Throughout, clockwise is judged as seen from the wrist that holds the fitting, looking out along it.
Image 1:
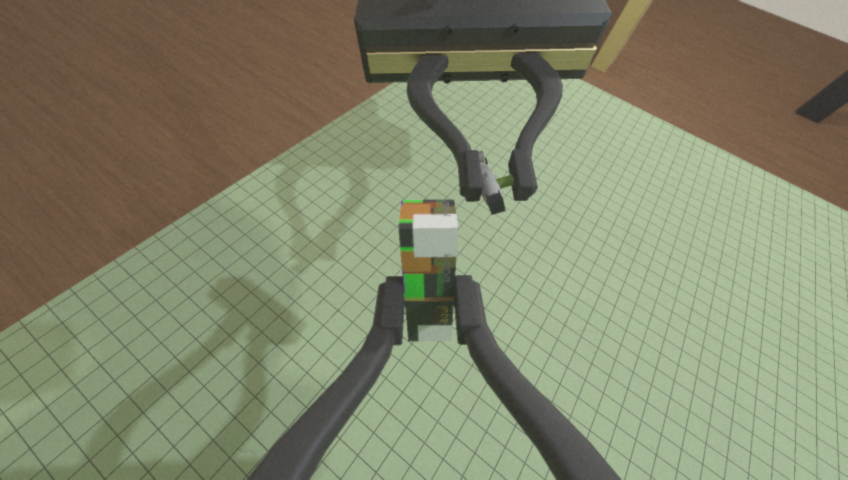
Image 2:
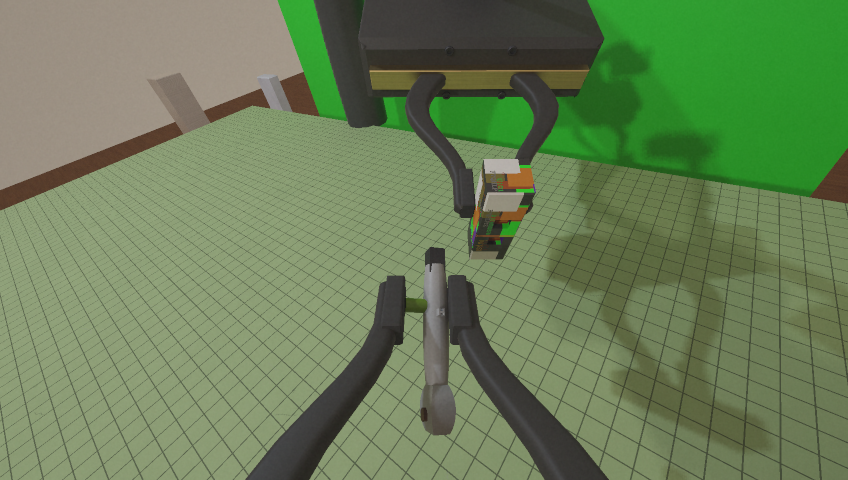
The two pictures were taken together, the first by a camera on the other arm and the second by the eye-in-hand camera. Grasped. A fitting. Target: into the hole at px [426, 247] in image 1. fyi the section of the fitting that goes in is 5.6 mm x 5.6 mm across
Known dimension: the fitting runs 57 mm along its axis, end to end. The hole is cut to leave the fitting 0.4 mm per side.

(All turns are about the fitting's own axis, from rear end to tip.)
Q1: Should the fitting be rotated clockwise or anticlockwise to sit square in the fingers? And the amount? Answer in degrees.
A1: 17 degrees anticlockwise

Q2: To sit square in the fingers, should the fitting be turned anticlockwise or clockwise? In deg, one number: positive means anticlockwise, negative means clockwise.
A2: +17
